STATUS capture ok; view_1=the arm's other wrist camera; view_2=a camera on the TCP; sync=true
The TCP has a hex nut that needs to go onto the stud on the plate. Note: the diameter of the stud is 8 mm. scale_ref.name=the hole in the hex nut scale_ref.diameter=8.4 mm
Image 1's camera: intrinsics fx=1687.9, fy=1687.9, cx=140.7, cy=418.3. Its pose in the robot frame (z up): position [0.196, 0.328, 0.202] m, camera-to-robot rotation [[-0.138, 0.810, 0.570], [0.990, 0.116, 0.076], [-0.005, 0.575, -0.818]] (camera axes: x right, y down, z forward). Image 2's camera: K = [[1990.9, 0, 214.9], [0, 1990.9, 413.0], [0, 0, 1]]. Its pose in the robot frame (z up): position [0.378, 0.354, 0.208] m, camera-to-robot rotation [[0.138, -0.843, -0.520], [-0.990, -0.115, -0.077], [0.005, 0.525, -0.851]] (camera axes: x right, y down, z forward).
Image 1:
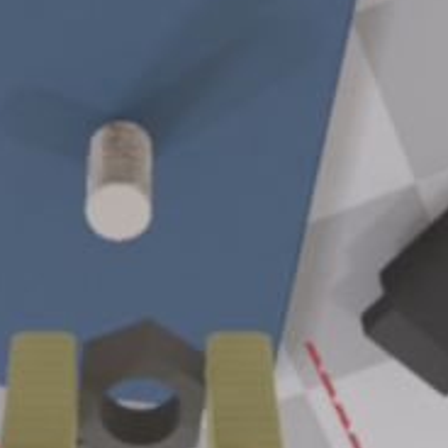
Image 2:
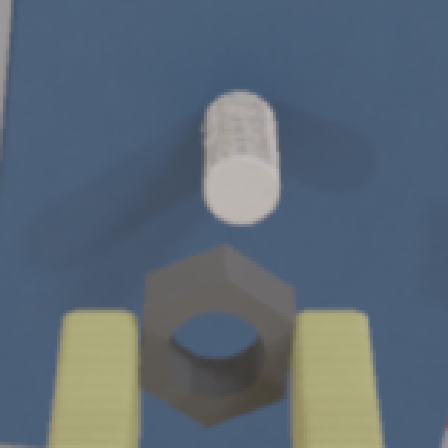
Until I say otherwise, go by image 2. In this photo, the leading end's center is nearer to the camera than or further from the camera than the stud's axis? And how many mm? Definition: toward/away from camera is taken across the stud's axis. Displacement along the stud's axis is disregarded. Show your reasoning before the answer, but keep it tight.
Image 2: leading end at [215, 316], stud at [241, 191]
Image 1: leading end at [140, 375], stud at [118, 212]
Let g be the gap along the axis, d the offset away from image 2's camera, and s the offset to the right in image 2
s ≈ -2.7 mm
In image 2 it looks 10.8 mm out along the axis: 0.43 g + 0.9 d + 0.01 s = 10.8
In image 1 it looks 17.0 mm out along the axis: 0.47 g - 0.88 d + 0.05 s = 17.0
Solving: g = 31.1 mm, d = -2.8 mm
Answer: 2.8 mm nearer
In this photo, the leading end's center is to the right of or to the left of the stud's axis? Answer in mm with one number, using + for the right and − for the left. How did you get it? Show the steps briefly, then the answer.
Leading end at [215, 316], stud at [241, 191]
Gap along the axis ≈ 31.2 mm
Pushed straight on, it lands at [214, 167]
Its miss has a component of 26.8 px to the left
Scale that way ≈ 9.84 px/mm
Offset = 26.8 / 9.84 = 2.7 mm
Answer: -2.7
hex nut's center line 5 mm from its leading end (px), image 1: [140, 402]
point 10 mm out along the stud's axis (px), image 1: [117, 253]
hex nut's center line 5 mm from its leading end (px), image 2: [216, 344]
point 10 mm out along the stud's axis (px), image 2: [243, 235]
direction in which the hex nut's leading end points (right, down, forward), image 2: [0.00, -0.53, 0.85]
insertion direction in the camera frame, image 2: [0.00, -0.53, 0.85]
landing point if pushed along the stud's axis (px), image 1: [142, 231]
